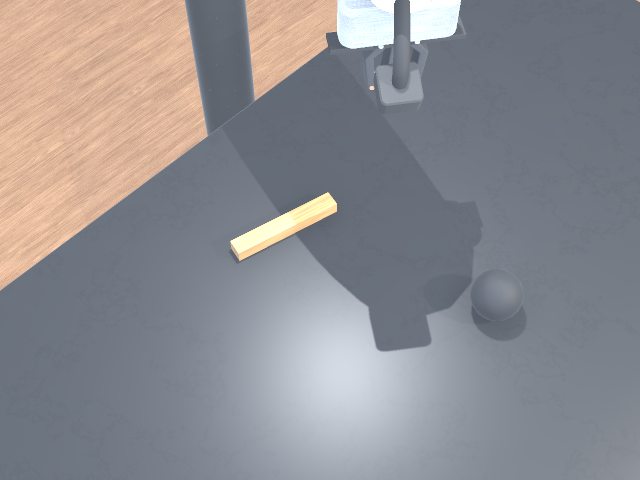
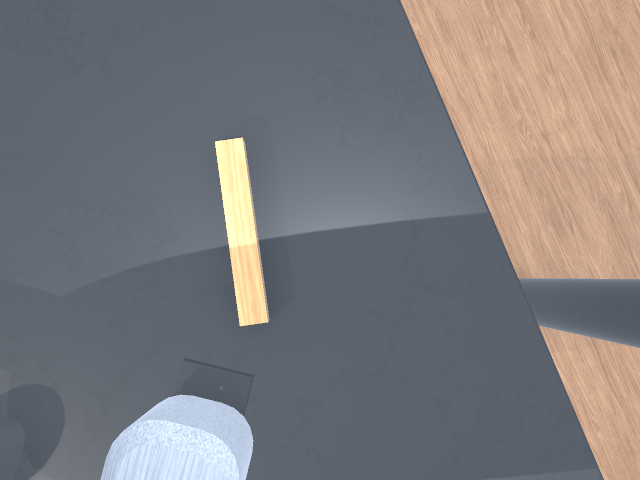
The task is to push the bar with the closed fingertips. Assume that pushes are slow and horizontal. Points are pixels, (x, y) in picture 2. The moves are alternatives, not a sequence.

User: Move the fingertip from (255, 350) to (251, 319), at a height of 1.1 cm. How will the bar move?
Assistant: It slides along with almost no turn.

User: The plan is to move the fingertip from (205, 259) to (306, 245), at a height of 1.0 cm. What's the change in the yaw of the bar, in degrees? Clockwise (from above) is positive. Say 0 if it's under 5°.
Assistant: -49

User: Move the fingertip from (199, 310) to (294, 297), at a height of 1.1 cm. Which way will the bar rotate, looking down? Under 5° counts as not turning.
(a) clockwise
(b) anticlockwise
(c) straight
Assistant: b

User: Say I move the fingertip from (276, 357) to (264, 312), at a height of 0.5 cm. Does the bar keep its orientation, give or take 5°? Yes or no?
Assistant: Yes

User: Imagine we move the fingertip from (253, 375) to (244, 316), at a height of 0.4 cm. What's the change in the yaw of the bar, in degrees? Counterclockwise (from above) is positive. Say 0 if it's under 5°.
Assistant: 0

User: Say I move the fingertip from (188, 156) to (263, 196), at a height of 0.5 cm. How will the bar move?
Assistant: It slides, and turns clockwise by about 30° (seen from above).

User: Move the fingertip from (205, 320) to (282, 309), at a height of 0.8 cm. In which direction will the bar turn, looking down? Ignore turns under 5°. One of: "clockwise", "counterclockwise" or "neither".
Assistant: counterclockwise

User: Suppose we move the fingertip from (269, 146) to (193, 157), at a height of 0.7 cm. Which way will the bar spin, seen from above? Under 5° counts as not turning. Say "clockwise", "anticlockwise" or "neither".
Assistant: anticlockwise

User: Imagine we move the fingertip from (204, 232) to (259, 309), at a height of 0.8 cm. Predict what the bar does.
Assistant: It slides, and turns counterclockwise by about 15° (seen from above).
